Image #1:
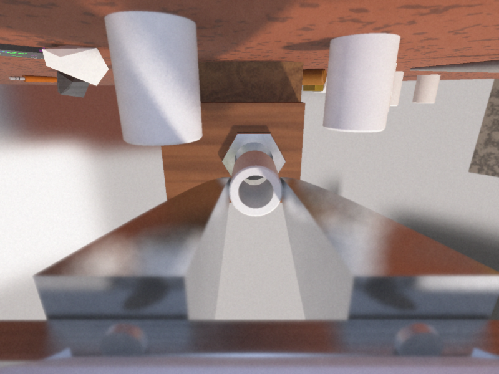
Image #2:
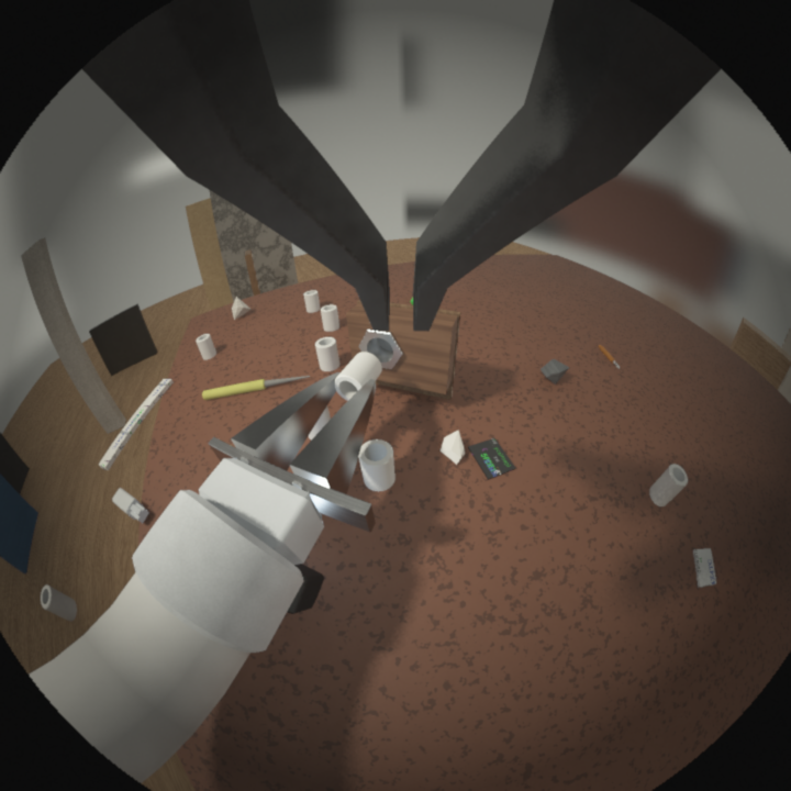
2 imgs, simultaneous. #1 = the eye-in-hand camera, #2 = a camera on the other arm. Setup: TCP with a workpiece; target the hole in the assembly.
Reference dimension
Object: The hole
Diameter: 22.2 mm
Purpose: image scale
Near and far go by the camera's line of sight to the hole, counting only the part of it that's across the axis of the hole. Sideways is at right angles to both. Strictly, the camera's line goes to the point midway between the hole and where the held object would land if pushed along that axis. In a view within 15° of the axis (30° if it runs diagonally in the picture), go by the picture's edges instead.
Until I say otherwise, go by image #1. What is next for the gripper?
It's lined up and straight, so guide it straight in.

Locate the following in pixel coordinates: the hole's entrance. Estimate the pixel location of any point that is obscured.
(253, 161)

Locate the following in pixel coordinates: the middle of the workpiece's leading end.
(254, 171)

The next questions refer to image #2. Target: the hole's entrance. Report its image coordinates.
(379, 350)

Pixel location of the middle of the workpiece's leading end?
(367, 365)

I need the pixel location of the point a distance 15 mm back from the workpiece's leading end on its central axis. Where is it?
(358, 377)

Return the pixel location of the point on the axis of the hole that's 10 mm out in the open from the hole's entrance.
(374, 357)

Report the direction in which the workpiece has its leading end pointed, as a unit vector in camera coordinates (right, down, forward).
[0.35, -0.63, 0.70]

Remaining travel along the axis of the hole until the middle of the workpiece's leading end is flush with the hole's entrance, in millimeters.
21.0 mm

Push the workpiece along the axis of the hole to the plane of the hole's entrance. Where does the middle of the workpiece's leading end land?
(379, 350)

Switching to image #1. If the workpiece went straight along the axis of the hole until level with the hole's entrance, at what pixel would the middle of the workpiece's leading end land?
(253, 161)
